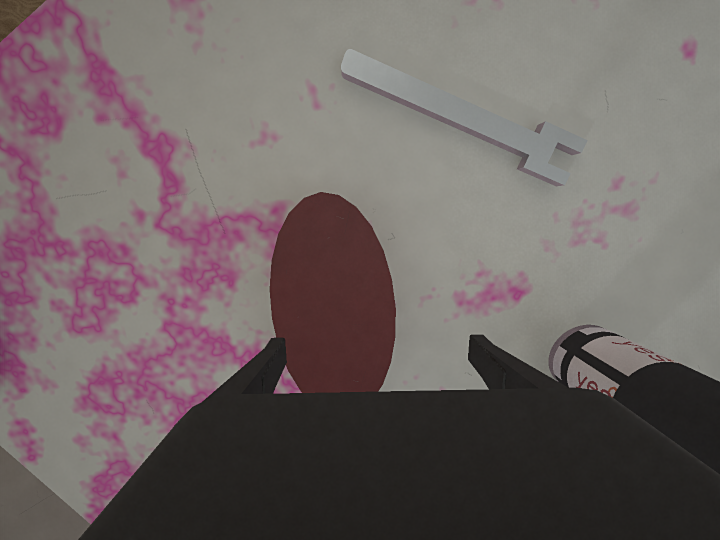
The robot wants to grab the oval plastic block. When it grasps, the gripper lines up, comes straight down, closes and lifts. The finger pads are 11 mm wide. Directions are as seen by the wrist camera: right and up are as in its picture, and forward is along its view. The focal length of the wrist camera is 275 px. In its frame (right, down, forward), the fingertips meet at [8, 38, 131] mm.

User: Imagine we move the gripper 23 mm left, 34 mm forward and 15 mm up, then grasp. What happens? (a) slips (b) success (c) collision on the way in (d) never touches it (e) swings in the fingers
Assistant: b

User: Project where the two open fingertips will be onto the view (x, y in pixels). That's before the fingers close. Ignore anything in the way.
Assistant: [263, 308] and [408, 306]
